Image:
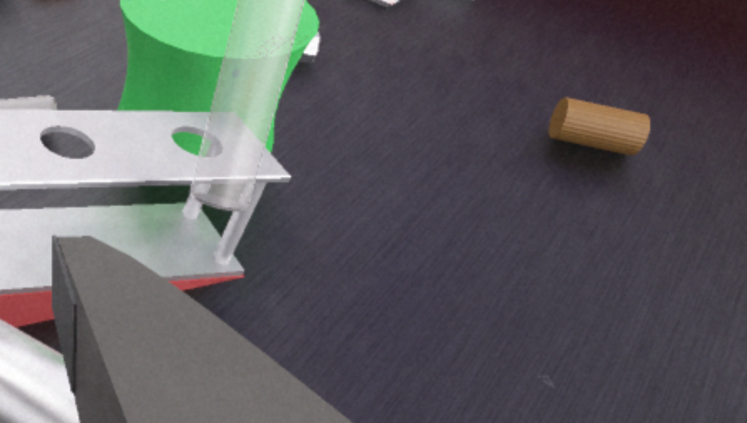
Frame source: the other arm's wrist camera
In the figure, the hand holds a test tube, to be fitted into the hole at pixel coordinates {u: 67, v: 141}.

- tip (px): (218, 202)
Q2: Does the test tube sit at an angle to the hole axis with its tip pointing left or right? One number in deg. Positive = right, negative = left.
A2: 6
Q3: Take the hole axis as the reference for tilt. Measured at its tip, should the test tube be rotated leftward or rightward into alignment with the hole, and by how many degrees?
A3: Leftward, 6°
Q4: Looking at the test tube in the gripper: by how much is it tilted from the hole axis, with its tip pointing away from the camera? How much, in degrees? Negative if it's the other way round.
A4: -20
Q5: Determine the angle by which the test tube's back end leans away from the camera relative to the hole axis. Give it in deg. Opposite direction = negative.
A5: 20
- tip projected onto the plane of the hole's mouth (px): (210, 219)
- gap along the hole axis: 6 mm
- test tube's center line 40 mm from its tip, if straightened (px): (281, 58)
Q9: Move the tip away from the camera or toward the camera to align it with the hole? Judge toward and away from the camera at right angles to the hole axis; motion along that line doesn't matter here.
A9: away
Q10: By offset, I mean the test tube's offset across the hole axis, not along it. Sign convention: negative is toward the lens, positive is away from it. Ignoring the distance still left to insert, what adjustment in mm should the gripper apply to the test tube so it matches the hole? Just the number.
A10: 12
